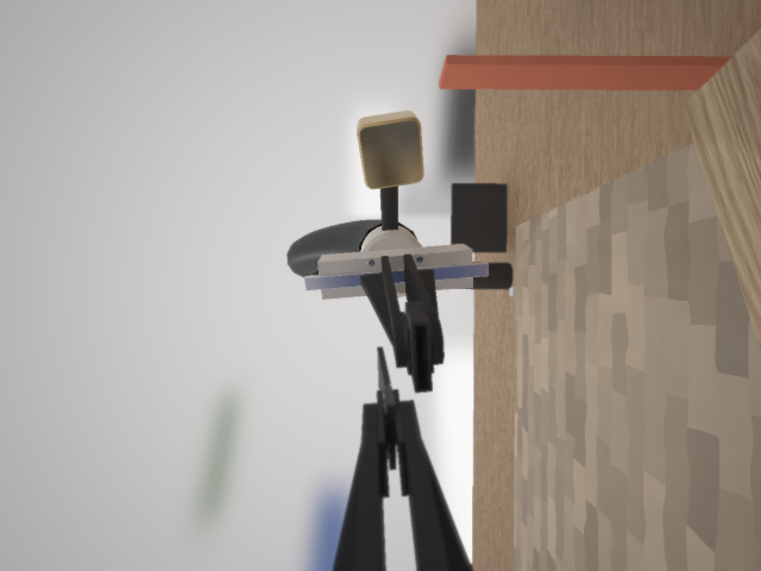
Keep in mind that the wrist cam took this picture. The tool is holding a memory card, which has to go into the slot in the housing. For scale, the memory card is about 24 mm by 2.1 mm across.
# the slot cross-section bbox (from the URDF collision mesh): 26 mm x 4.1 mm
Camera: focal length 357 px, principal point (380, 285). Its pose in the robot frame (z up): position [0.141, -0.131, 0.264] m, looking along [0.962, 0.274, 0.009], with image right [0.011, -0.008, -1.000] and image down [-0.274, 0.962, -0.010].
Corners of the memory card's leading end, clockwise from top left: (377, 346), (382, 346), (384, 401), (378, 401)

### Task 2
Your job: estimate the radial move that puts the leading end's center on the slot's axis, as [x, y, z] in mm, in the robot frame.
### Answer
[0.7, -6.1, -15.3]
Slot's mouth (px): (422, 358)
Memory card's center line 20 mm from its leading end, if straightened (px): (382, 407)

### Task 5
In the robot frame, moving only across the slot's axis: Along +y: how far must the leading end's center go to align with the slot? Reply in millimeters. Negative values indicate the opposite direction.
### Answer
-6

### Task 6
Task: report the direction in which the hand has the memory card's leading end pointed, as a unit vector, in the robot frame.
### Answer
[0.99, -0.07, 0.12]

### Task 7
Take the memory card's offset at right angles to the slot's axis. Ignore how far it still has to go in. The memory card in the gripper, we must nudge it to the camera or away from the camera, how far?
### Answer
To the camera, 3 mm.

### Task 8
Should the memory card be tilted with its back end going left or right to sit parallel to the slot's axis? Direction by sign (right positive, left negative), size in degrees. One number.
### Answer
-4

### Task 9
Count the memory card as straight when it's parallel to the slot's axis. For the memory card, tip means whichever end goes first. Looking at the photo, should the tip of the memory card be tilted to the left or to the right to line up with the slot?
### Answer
To the right.
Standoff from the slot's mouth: 1 mm
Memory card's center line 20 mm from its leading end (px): (387, 410)
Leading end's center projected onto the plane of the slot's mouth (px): (380, 373)
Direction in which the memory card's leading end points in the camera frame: [-0.11, -0.34, 0.93]

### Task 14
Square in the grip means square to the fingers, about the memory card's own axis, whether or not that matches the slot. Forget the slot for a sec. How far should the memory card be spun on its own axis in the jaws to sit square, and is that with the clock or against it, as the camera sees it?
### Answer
3 degrees against the clock

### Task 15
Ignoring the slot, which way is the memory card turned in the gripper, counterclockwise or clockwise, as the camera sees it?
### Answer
It's turned clockwise in the gripper.
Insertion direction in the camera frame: [-0.03, -0.27, 0.96]

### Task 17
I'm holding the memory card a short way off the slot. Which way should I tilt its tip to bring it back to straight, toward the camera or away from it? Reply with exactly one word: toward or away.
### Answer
away

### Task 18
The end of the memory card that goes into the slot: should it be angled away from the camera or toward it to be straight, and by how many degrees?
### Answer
Away from the camera, 5°
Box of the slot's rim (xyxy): [415, 325, 429, 389]
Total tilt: 6 degrees
